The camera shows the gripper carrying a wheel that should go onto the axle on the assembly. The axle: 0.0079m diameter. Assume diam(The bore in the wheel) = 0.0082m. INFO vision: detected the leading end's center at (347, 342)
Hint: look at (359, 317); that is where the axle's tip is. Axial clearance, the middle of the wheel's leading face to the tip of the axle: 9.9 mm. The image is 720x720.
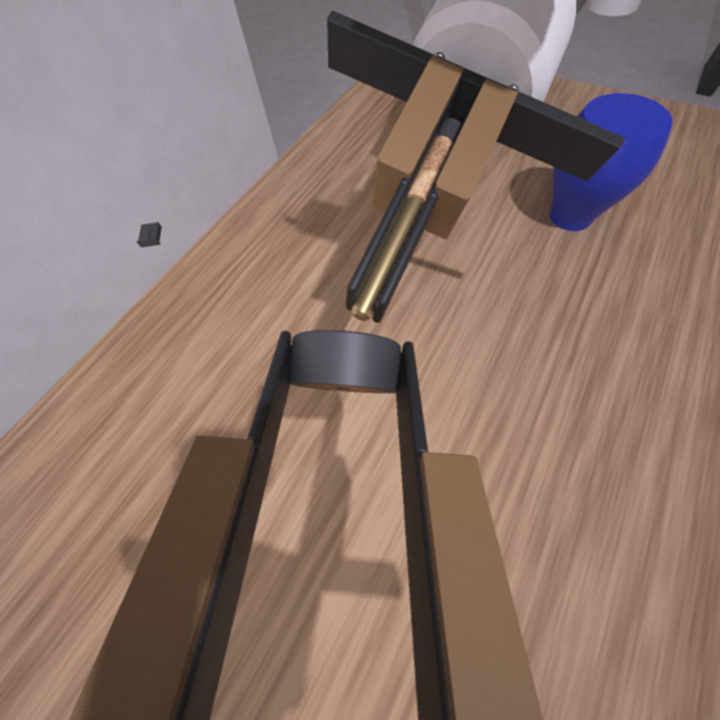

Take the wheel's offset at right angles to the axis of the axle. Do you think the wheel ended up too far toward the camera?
No
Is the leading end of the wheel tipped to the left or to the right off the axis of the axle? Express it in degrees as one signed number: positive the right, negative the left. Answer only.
-20.9
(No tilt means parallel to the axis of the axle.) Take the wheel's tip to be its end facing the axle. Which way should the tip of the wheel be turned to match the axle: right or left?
Right
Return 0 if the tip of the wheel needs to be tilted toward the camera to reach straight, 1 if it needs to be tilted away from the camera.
1
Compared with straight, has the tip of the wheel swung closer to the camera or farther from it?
closer
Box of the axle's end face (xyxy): [352, 313, 365, 321]
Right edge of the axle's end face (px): (365, 320)
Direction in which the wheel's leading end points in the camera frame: [0.08, -0.99, 0.14]
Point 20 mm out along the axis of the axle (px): (336, 363)
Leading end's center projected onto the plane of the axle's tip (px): (357, 320)
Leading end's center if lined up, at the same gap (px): (348, 340)
